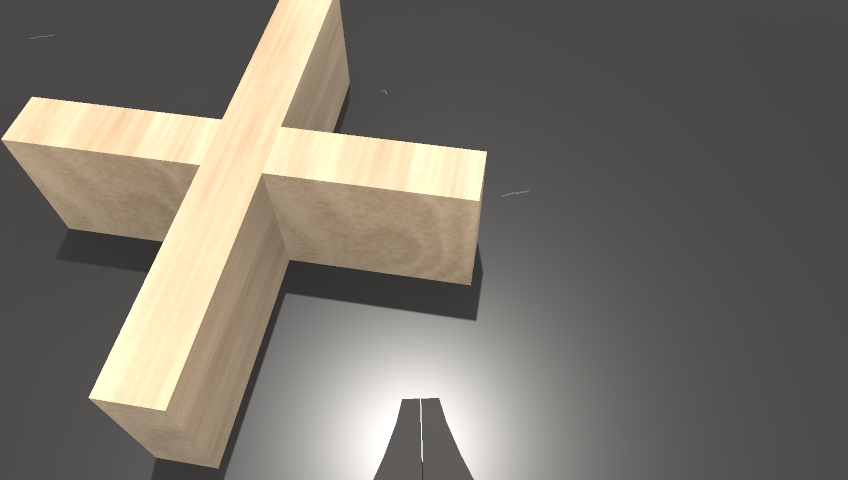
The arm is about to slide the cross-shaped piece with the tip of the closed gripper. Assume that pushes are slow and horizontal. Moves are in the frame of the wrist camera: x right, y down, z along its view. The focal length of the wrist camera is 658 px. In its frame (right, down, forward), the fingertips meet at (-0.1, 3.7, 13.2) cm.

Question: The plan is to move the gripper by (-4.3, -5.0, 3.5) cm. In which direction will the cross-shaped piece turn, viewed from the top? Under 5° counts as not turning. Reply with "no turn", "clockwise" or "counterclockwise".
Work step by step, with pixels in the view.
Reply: The push goes from (421, 424) to (253, 189).
In the view, it goes mostly up.
The center of mass is at (257, 193). Projected to the push's height, it's at (258, 197).
The push's line passes through the center of mass.
Pushing up, through the center of mass, slides it with almost no turn.
Answer: no turn

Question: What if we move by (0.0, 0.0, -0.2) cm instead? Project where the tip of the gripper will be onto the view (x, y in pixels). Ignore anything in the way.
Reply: (421, 426)
